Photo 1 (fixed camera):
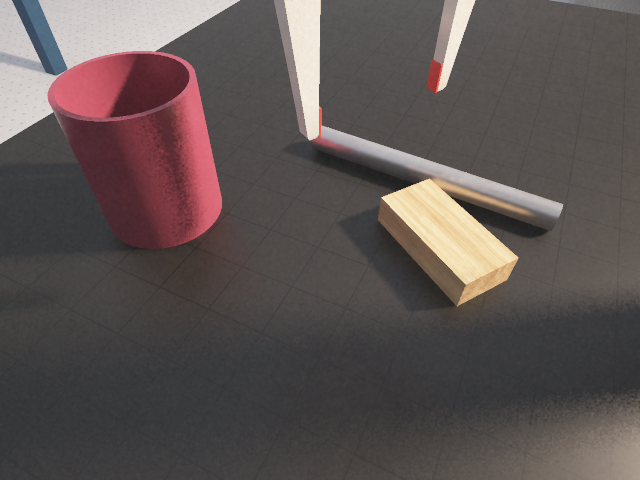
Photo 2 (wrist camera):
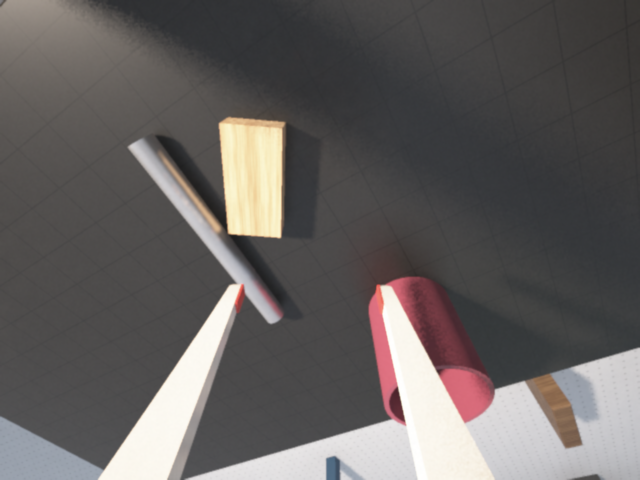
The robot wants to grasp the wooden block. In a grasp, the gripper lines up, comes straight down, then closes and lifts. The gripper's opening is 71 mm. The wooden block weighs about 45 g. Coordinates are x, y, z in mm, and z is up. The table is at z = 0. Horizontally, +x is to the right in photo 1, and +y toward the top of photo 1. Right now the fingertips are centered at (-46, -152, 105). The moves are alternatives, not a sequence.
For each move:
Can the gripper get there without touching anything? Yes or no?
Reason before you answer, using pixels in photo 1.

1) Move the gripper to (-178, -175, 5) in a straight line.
Path of the gripper's tip: (377, 110) to (151, 272)
Height above the table: 105 mm to 5 mm
Nothing is in the way.
Answer: Yes

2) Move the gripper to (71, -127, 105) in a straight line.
Path of the gripper's tip: (377, 110) to (595, 87)
Height above the table: 105 mm to 105 mm
Nothing is in the way.
Answer: Yes

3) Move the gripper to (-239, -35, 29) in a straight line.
Path of the gripper's tip: (377, 110) to (111, 115)
Height above the table: 105 mm to 29 mm
After 84 mm, a finger hits the mug at (171, 103).
Answer: No

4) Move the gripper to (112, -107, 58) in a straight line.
Path of the gripper's tip: (377, 110) to (610, 140)
Height above the table: 105 mm to 58 mm
Nothing is in the way.
Answer: Yes
